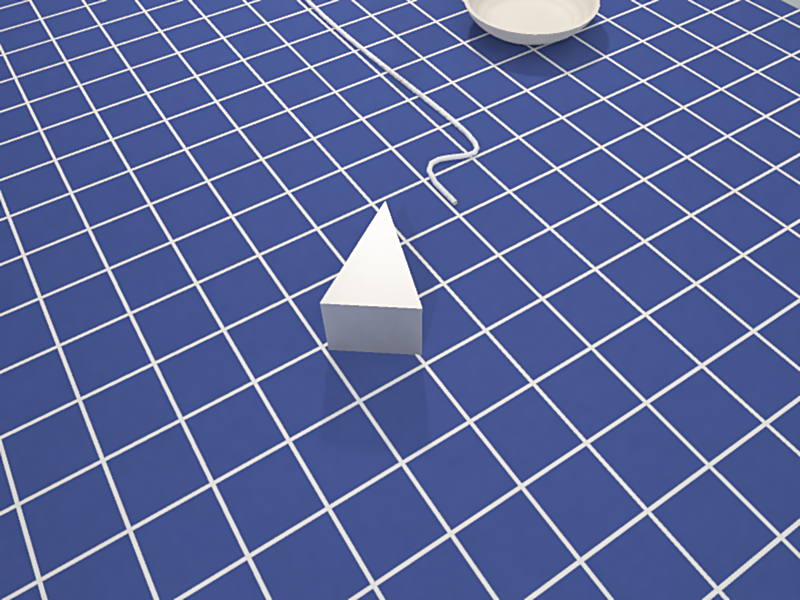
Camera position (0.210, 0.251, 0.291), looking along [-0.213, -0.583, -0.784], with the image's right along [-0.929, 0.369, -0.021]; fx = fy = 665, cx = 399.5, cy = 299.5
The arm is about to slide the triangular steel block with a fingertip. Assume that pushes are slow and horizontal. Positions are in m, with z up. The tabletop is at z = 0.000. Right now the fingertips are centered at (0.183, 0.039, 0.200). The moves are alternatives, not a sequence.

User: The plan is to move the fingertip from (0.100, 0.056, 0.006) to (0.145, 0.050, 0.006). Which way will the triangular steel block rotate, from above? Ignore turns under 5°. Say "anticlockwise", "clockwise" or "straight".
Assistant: clockwise

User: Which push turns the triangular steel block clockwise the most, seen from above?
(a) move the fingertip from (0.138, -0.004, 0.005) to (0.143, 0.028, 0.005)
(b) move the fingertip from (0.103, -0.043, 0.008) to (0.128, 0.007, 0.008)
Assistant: (a)
